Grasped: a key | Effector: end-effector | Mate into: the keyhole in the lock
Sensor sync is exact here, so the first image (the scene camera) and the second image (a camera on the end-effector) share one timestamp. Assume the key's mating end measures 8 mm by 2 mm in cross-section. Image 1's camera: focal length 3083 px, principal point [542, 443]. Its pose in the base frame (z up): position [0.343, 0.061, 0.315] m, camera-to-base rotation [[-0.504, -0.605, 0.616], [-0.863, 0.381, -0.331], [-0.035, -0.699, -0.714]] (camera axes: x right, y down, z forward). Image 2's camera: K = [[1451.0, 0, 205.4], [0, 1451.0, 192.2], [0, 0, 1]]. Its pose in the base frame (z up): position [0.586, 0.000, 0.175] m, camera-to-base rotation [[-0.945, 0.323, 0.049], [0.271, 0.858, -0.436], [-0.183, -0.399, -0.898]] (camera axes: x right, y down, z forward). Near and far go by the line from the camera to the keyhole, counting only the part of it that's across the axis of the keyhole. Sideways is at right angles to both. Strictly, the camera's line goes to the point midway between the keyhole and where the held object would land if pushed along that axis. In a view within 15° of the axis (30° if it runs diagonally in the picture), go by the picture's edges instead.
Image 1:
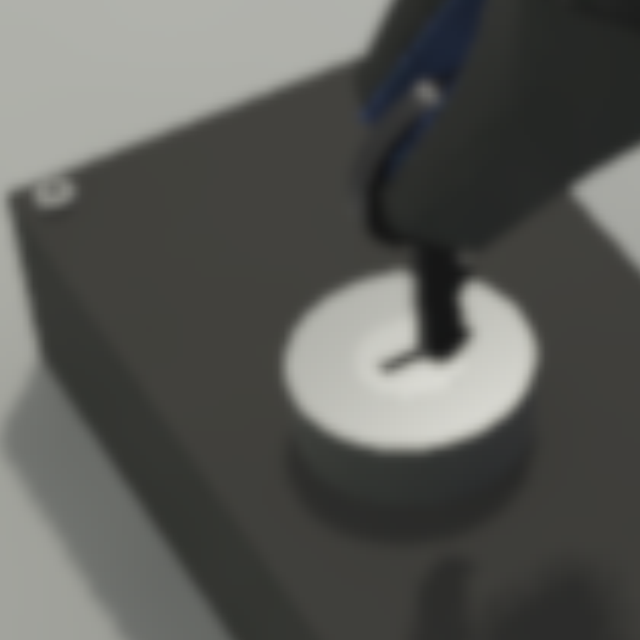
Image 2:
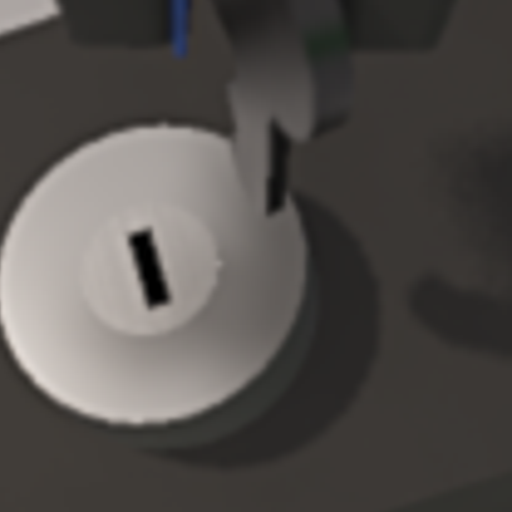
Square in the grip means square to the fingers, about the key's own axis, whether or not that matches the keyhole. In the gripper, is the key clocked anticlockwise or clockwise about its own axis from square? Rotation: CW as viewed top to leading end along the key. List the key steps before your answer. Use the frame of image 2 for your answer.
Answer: Across its leading end, its midline runs from [245, 193] to [265, 184]
Square in the fingers, that would run from [244, 188] to [266, 189]
So it's rolled about 27° anticlockwise
Answer: Anticlockwise
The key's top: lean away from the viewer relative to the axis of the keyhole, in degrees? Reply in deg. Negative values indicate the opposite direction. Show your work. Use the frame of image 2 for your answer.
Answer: Leading end at [255, 188]
30 mm back along its center line: [259, 31]
If it were straight, that would be at [193, 25]
The difference has a component of 31.5 px toward the viewer
At about 11.66 px/mm, that's 31.5 / 11.66 = 2.7 mm
Its top leans asin(2.7 / 30) = 5° that way, so its leading end points away from the viewer
Answer: -5
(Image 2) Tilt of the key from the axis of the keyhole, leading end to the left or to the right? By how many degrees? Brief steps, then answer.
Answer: Leading end at [255, 188]
30 mm back along its center line: [259, 31]
If it were straight, that would be at [193, 25]
The difference has a component of 55.8 px to the right
At about 13.58 px/mm, that's 55.8 / 13.58 = 4.1 mm
Its top leans asin(4.1 / 30) = 8° that way, so its leading end points to the left
Answer: Left, 8 degrees
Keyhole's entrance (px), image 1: [409, 357]
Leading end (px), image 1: [448, 356]
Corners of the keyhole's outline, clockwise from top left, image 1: [375, 364], [434, 339], [444, 351], [385, 376]
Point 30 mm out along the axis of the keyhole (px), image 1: [393, 177]
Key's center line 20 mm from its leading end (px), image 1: [440, 253]
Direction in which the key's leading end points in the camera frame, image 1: [0.02, 0.57, 0.82]
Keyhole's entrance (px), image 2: [149, 268]
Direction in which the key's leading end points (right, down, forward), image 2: [0.02, 0.38, 0.92]
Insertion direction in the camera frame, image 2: [0.18, 0.40, 0.90]
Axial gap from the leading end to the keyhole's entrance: 11.0 mm
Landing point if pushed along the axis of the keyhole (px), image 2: [272, 233]
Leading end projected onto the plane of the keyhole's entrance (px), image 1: [453, 420]
